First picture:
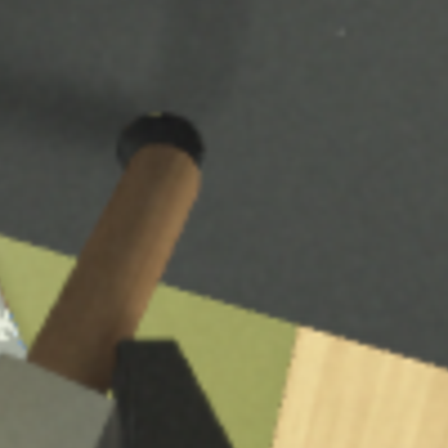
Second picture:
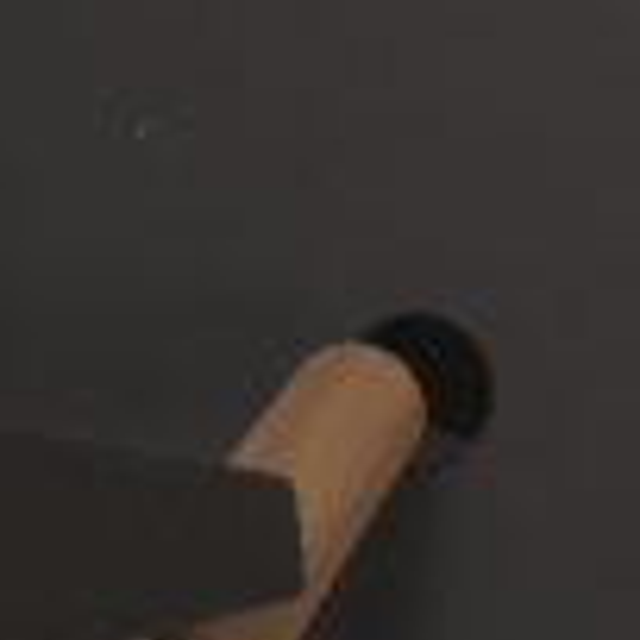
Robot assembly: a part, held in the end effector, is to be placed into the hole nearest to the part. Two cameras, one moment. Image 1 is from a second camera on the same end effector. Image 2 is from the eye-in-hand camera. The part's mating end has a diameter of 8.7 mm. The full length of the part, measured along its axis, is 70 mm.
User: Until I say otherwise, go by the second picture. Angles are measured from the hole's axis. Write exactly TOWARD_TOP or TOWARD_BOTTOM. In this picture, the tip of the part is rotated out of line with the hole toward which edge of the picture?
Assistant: TOWARD_TOP
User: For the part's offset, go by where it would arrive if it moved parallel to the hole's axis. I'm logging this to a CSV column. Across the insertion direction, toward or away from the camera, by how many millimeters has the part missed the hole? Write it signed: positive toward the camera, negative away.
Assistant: -1.4
